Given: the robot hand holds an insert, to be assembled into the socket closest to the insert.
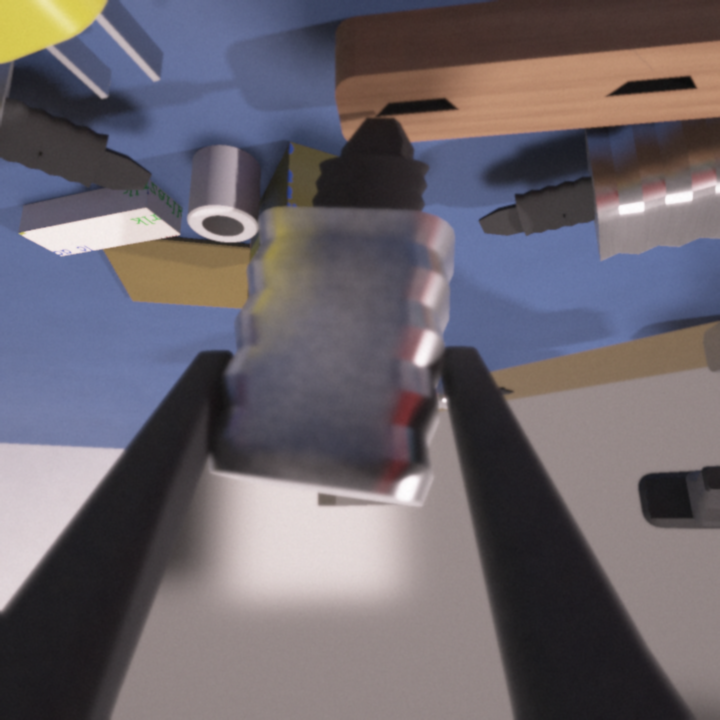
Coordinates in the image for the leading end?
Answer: (380, 120)
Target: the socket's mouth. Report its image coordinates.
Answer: (416, 106)
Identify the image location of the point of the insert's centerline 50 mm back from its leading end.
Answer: (344, 342)
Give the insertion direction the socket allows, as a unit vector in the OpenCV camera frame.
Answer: [-0.01, -0.97, 0.26]
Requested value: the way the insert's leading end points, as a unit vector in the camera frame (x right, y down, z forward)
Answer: [0.14, -0.94, 0.30]
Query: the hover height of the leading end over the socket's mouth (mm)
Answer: 2 mm
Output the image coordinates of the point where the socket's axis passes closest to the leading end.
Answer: (417, 116)
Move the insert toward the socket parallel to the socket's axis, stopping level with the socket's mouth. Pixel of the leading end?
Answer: (380, 110)
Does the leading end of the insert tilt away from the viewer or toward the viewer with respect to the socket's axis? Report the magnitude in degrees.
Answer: away, 3.1°
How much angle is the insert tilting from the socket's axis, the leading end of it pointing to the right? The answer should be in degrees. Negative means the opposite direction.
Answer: 8.4
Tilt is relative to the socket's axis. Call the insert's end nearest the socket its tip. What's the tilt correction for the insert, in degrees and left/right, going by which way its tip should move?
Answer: 8.4° left
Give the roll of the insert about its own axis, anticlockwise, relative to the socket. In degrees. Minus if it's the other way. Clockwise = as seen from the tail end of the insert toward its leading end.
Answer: 2.8
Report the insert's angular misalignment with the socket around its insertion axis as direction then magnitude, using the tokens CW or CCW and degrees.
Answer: CCW 2.8
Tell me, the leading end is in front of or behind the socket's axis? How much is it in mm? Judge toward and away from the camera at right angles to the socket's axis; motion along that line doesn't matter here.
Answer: 0 mm
